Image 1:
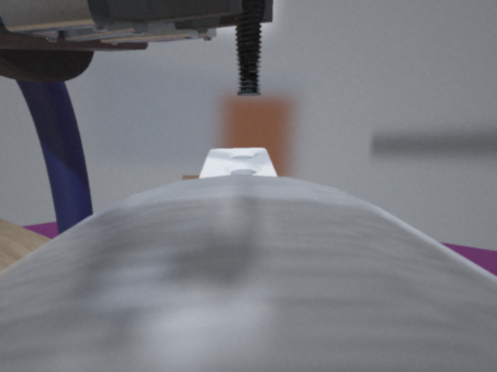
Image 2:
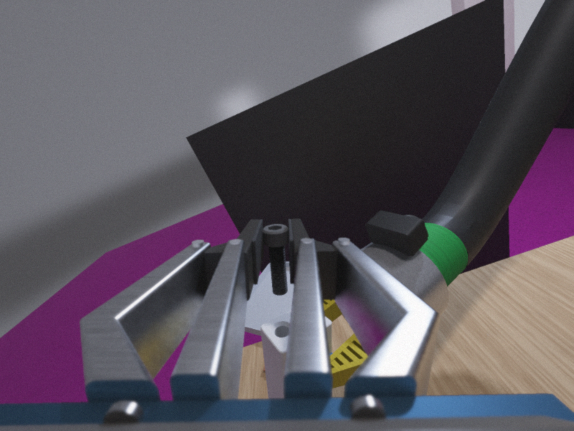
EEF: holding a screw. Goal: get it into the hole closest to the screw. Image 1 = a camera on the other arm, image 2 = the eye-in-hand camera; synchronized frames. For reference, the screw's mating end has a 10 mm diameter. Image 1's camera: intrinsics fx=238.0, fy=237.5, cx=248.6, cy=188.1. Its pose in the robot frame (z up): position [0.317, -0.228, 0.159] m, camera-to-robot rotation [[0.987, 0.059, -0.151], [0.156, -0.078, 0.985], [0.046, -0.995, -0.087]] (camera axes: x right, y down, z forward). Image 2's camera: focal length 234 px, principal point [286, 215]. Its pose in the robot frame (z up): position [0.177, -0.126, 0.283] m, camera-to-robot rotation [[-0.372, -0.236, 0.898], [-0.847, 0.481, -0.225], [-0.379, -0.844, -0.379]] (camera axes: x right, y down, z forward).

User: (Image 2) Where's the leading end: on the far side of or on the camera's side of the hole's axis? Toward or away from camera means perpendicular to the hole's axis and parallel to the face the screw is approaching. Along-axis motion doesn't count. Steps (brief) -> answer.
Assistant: Image 2: leading end at [280, 291], hole at [281, 329]
Image 1: leading end at [249, 95], hole at [242, 154]
Let g be the gap along the axis, d the offset away from image 2's camera, and s the offset to the right in image 2
s ≈ 0.8 mm
In image 2 it looks 21.5 mm out along the axis: 0.75 g + 0.67 d = 21.5
In image 1 it looks 23.3 mm out along the axis: 0.96 g - 0.14 d - 0.25 s = 23.3
Solving: g = 25.1 mm, d = 4.0 mm
Answer: Far side
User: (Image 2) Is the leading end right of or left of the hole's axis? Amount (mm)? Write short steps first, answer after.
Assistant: Leading end at [280, 291], hole at [281, 329]
Gap along the axis ≈ 25.2 mm
Pushed straight in, it lands at [282, 324]
Its miss has a component of 1.2 px right
Scale that way ≈ 1.53 px/mm
Offset = 1.2 / 1.53 = 0.8 mm
Answer: Right, 0.8 mm
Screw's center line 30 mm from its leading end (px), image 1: [248, 1]
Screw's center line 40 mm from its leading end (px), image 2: [275, 232]
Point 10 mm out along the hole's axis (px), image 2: [280, 316]
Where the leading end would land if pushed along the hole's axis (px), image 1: [249, 156]
